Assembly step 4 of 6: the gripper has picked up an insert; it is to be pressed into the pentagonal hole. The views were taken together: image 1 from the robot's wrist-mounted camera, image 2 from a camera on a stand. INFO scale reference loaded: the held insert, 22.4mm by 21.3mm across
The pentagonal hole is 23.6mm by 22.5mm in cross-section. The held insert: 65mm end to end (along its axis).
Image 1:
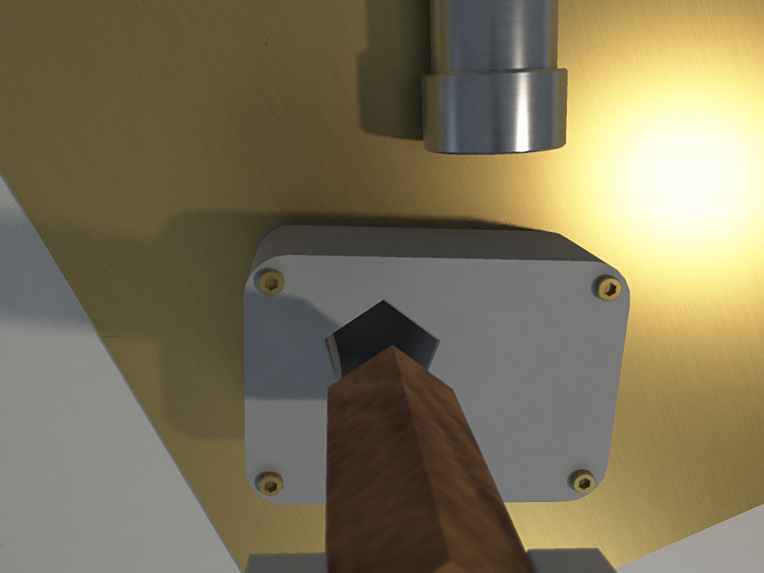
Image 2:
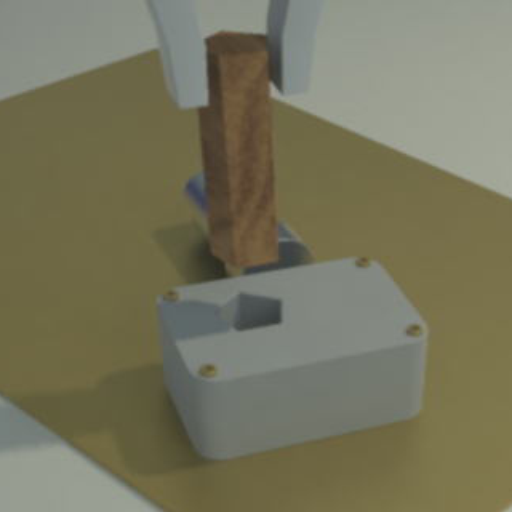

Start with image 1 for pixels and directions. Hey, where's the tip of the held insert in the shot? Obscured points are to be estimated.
(389, 407)
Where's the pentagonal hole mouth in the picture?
(380, 357)
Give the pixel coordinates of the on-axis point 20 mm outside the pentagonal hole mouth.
(390, 397)
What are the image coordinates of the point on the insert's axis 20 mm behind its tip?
(399, 457)
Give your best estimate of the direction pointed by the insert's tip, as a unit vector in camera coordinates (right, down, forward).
[-0.07, -0.23, 0.97]
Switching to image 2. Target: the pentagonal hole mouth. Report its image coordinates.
(250, 310)
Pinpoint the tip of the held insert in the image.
(248, 251)
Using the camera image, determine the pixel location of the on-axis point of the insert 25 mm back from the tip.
(243, 177)
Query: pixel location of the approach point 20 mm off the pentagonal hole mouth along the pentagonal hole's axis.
(248, 257)
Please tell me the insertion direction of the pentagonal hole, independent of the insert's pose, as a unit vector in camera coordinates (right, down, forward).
[-0.04, 0.75, 0.66]
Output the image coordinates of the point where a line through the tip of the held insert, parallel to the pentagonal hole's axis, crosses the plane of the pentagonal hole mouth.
(250, 312)
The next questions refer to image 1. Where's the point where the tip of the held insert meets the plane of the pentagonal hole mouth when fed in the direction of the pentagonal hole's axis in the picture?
(379, 361)
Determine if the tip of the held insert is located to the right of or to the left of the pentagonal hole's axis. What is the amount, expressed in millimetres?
0.5 mm left
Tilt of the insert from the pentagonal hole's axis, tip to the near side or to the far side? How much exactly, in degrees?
3.0° to the far side
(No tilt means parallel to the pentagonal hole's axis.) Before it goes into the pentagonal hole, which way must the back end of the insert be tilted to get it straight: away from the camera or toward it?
The back end must be tilted 3.0° away from the camera.
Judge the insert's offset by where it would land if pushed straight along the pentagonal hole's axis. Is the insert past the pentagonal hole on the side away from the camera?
Yes
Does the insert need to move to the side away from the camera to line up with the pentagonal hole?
No
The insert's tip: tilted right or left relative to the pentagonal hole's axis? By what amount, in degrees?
0.5° right
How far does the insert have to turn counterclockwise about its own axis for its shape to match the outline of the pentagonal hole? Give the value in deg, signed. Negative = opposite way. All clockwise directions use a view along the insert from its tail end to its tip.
0.0
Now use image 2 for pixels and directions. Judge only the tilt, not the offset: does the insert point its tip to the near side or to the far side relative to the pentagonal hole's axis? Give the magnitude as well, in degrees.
2.3° to the near side
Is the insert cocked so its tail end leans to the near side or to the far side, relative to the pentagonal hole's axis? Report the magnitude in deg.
2.3° to the far side
